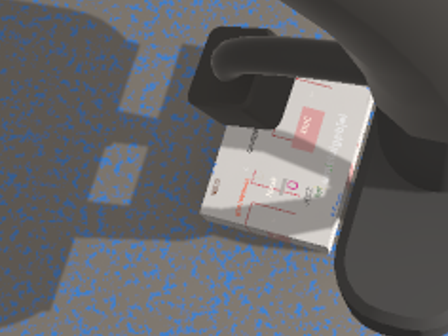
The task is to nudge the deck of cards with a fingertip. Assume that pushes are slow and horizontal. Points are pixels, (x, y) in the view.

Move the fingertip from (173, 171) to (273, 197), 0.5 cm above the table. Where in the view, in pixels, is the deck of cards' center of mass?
(291, 147)

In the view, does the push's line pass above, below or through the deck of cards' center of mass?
Below it

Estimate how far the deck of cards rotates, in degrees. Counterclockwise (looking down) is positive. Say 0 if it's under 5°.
32
